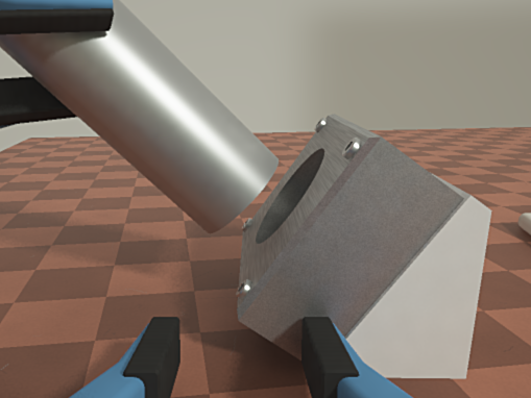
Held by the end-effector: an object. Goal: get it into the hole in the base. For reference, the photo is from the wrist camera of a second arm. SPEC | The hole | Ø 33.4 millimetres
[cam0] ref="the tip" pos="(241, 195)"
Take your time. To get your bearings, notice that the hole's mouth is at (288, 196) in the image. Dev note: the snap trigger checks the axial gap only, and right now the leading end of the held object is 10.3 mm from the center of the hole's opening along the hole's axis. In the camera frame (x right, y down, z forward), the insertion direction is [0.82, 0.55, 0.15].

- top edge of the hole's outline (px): (321, 148)
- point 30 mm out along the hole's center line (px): (202, 136)
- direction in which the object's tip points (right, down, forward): [0.71, 0.65, 0.27]
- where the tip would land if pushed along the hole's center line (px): (268, 213)
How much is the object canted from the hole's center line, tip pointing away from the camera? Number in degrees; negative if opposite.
6
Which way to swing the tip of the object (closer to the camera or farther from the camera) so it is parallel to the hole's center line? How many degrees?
closer, 6°
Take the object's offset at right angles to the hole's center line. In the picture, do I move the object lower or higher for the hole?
Move it higher in the picture.
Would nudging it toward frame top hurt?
No
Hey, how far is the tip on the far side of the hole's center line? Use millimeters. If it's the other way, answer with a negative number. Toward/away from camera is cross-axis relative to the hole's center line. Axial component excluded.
11.0
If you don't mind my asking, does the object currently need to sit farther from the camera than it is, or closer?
closer
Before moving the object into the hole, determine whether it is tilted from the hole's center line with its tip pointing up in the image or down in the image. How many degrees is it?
down, 9°
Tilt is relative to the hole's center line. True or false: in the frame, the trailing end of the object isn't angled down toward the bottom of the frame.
True
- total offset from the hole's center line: 13.5 mm
